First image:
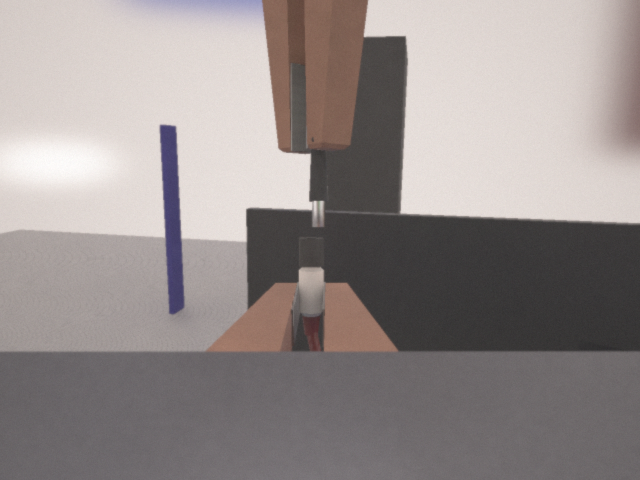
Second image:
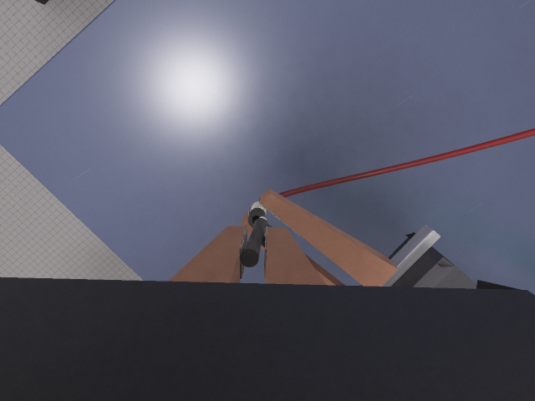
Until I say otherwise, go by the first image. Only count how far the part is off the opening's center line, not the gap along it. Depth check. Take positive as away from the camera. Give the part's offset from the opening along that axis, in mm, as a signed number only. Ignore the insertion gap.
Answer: -1.8
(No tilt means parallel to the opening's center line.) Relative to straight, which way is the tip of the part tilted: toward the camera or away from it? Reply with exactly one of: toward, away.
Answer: toward
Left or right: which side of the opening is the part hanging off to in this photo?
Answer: right
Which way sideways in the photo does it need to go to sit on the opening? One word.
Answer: left
